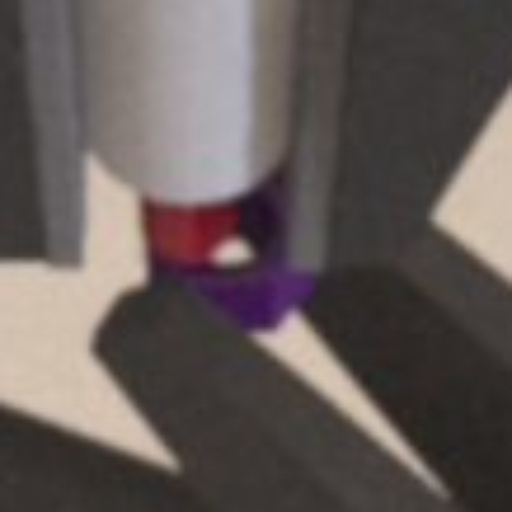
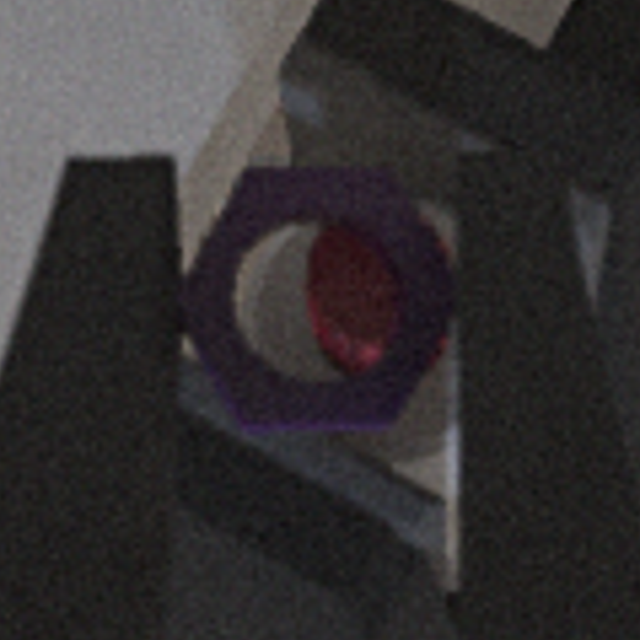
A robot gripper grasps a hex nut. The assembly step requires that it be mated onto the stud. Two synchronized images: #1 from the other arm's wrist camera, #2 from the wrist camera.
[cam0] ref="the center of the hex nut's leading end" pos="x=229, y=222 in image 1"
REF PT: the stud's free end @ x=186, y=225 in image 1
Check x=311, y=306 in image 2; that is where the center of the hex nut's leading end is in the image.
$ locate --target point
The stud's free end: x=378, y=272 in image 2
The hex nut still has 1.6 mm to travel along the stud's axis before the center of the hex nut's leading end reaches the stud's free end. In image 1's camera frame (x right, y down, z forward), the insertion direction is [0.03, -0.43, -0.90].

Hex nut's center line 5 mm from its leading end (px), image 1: x=231, y=277
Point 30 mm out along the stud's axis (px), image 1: x=186, y=461
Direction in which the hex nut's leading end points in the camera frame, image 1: [-0.02, -0.55, -0.83]
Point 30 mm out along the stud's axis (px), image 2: x=358, y=82
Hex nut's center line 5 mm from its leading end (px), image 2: x=320, y=295
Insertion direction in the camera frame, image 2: [0.02, 0.30, 0.95]
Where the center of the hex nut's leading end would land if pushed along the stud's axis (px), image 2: x=313, y=314
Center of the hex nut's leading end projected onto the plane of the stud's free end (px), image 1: x=230, y=207
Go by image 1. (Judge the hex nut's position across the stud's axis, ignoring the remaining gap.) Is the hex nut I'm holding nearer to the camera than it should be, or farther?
It's farther than it should be.
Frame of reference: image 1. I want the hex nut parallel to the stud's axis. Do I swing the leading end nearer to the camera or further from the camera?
Nearer
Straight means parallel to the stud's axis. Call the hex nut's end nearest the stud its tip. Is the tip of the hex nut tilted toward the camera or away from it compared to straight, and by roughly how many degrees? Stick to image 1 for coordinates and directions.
Away from the camera, 8°
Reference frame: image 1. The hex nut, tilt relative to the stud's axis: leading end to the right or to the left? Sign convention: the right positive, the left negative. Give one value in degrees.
-3
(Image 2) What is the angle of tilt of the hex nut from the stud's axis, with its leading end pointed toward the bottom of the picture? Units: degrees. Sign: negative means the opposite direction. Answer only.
-6
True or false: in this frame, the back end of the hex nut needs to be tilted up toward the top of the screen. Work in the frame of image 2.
True
